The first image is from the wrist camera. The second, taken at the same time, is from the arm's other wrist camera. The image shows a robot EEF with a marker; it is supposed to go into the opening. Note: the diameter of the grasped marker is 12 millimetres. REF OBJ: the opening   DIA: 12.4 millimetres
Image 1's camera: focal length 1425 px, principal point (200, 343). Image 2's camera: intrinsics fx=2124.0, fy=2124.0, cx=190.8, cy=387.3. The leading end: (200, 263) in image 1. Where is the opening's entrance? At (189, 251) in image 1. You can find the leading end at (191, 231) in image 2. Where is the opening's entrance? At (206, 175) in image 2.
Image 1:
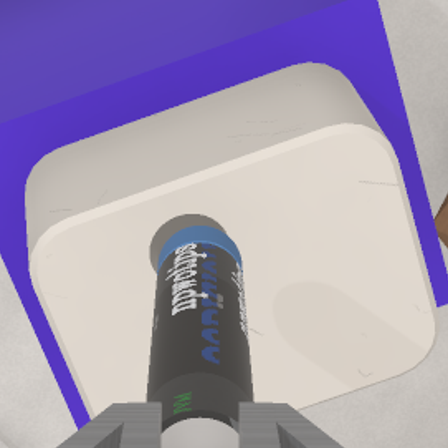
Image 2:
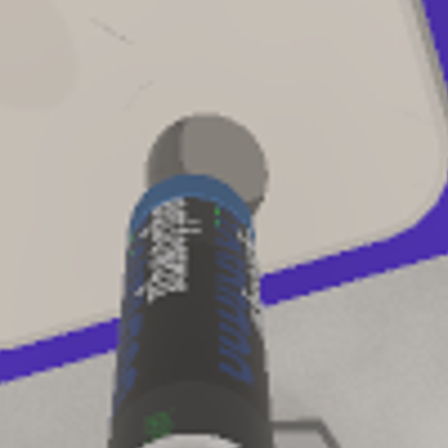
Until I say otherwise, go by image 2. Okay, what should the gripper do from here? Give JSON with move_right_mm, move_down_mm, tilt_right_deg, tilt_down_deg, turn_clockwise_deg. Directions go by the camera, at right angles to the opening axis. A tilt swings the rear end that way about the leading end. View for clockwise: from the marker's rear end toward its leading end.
{"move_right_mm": 0.0, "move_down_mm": -3.9, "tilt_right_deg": -7, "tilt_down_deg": -9, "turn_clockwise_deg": 0}
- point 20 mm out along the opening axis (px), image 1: (207, 314)
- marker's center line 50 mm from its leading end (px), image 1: (200, 405)
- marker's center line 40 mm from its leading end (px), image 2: (191, 383)
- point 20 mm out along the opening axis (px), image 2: (179, 202)
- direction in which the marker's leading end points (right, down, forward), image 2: [0.00, -0.36, 0.93]
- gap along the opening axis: 12.0 mm
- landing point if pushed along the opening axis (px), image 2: (206, 214)
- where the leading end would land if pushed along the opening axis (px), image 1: (189, 228)
